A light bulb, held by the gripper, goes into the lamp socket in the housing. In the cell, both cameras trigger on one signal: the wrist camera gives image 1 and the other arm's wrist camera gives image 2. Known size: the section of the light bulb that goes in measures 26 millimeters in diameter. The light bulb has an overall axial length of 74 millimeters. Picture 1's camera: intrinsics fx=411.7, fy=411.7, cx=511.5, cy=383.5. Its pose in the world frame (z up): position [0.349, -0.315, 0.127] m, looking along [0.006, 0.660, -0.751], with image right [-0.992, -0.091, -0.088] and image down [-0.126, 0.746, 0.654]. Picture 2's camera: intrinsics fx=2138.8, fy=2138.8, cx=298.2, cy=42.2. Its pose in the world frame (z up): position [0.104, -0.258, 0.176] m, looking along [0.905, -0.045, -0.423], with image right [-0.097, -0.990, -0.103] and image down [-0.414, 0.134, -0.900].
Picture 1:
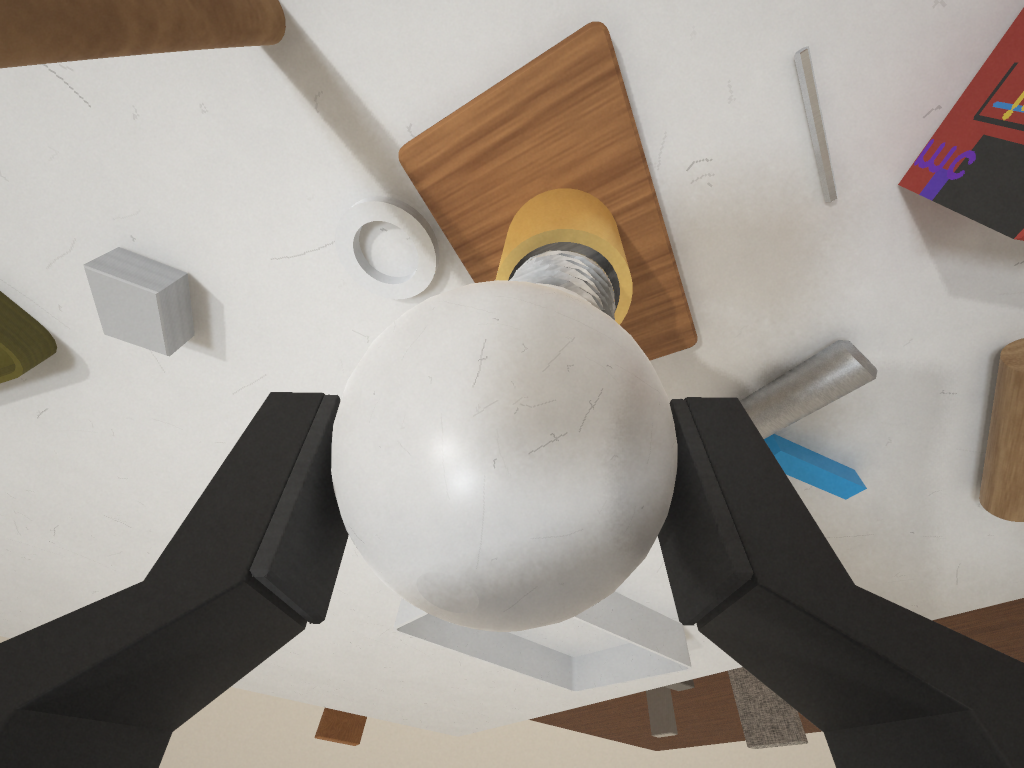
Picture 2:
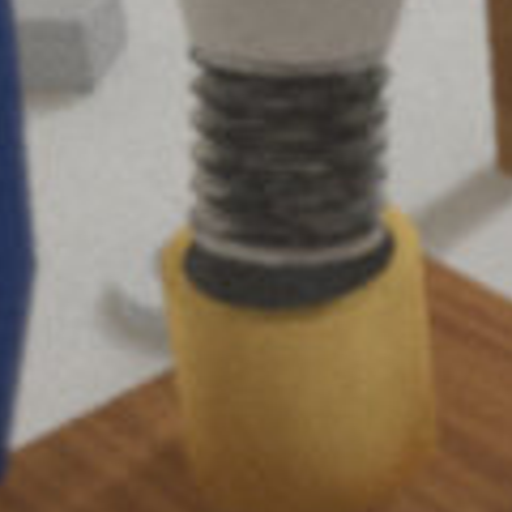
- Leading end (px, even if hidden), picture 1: (561, 302)
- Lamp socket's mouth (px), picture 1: (561, 297)
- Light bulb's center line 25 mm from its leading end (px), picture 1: (542, 349)
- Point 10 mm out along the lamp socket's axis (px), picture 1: (562, 319)
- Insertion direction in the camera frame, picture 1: [0.09, -0.65, 0.75]
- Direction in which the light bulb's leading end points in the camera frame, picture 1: [0.24, -0.52, 0.82]
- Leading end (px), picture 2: (287, 232)
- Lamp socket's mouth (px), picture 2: (288, 251)
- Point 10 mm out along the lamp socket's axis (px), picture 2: (280, 183)
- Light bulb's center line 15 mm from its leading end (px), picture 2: (289, 120)
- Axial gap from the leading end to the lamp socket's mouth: 2.7 mm
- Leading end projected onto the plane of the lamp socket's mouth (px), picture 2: (289, 250)
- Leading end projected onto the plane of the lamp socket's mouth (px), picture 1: (561, 296)
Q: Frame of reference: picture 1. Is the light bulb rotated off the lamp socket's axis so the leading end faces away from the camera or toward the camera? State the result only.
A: Away
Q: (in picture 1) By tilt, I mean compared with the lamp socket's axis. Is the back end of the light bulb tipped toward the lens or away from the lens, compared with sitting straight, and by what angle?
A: Toward the lens, 9°
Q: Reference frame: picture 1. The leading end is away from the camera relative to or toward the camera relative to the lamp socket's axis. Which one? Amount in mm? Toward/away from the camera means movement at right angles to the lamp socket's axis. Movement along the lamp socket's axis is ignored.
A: 0.1 mm toward
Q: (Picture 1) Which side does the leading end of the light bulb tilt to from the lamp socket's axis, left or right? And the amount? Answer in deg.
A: 8 degrees right
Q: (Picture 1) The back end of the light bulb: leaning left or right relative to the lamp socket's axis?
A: Left
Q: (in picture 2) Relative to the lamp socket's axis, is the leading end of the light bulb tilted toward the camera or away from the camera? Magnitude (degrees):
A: 10 degrees toward
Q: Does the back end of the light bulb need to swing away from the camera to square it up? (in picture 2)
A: No
